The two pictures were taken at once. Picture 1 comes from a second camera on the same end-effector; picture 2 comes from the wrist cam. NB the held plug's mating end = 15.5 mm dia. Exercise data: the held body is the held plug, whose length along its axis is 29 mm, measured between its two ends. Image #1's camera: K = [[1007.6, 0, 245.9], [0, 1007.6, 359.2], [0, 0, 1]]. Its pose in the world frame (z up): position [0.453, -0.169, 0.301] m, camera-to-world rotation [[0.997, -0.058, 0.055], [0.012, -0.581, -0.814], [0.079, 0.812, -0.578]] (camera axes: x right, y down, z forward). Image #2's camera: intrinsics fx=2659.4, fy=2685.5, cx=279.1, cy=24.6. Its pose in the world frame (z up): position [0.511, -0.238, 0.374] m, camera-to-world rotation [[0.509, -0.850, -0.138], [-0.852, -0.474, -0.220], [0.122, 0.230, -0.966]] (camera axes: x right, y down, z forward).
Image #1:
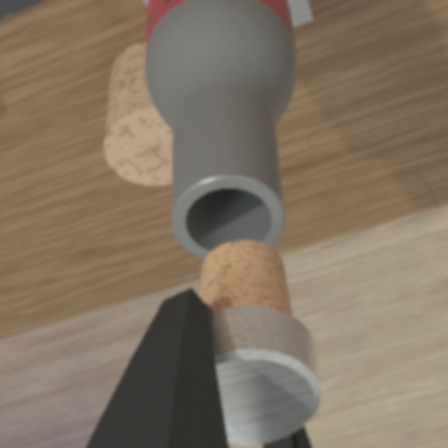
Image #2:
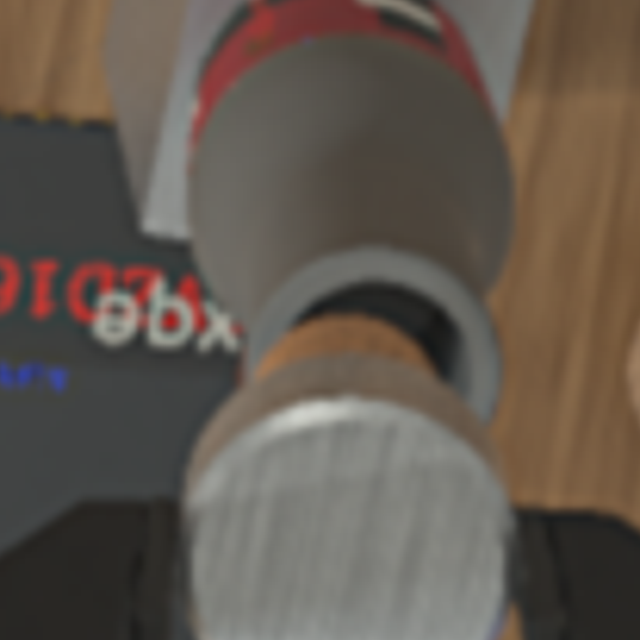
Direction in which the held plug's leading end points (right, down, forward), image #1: [-0.03, -0.73, 0.68]
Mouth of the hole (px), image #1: (228, 222)
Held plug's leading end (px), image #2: (344, 407)
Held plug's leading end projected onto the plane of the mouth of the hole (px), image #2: (336, 326)
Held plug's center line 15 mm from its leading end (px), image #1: (245, 336)
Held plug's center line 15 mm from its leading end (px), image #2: (346, 485)
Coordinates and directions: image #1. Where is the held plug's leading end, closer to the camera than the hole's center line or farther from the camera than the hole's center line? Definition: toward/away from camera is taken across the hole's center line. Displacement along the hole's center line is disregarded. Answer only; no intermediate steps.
Closer
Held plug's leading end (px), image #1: (243, 272)
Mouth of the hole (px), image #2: (374, 374)
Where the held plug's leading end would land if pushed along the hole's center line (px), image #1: (238, 201)
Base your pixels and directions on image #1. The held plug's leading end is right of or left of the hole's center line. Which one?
Right
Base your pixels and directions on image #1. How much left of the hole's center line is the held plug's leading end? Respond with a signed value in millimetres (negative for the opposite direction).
-2.0
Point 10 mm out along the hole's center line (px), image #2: (380, 419)
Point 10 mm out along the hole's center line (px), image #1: (230, 259)
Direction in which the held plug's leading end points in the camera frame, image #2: [0.02, -0.21, 0.98]
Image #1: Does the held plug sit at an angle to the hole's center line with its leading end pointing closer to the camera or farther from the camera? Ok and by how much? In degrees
1° farther
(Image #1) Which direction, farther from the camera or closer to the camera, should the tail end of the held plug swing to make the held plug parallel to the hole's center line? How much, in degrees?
1° farther
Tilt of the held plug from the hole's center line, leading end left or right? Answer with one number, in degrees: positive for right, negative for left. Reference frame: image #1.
1
